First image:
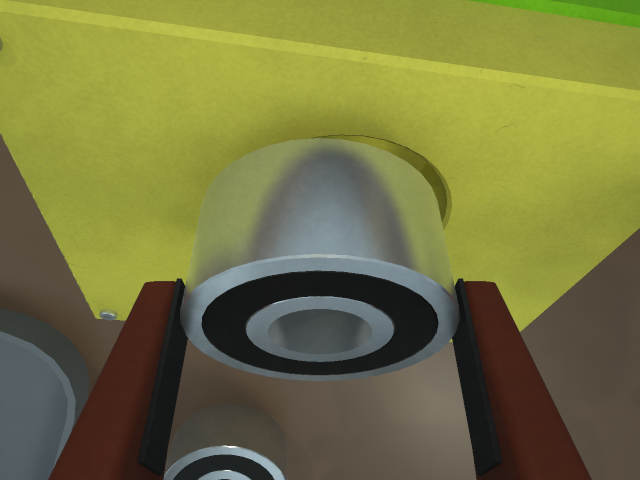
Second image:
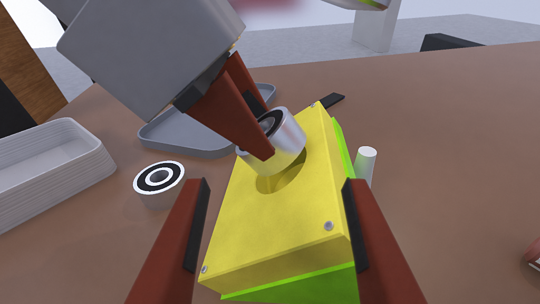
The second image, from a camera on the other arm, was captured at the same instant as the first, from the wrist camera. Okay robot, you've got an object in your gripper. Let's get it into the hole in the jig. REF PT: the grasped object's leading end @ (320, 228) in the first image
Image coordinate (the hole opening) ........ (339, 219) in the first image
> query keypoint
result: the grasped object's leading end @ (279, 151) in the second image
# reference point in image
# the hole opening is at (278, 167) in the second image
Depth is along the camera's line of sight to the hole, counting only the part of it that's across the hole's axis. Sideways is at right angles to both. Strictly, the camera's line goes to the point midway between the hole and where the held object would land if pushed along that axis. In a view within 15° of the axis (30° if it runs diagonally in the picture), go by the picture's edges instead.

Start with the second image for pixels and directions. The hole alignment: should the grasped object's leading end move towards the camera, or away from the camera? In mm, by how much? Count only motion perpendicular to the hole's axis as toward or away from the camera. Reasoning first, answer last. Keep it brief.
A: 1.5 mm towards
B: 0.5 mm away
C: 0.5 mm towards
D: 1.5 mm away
The second image: leading end at (279, 151), hole at (278, 167)
The first image: leading end at (320, 228), hole at (339, 219)
Let g be the gap along the axis, d the offset away from the second image's camera, and s the offset to the right in the second image
s ≈ 8.3 mm
In the second image it looks 7.5 mm out along the axis: 0.87 g + 0.5 d - 0.01 s = 7.5
In the first image it looks -3.8 mm across the axis (right is positive): -0.96 d - 0.28 s = -3.8
Solving: g = 7.8 mm, d = 1.5 mm
Answer: A
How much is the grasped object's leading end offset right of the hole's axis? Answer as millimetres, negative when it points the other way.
+8.3
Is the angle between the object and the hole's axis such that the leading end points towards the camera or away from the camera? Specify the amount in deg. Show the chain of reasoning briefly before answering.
If it were straight, the object would be seen about 63° from end-on
It's seen about 63° from end-on
Its tail end leans 63 - 63 = 0°
Answer: 0 deg
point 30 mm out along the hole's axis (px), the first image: (344, 353)
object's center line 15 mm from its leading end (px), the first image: (320, 297)
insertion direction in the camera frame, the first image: [0.00, -0.80, 0.60]
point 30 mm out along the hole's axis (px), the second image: (251, 138)
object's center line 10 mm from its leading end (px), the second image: (271, 141)
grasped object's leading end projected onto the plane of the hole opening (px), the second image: (286, 158)
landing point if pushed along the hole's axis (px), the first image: (320, 197)
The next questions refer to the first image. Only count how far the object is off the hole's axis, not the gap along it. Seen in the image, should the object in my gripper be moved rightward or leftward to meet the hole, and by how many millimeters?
Rightward, 4.0 mm
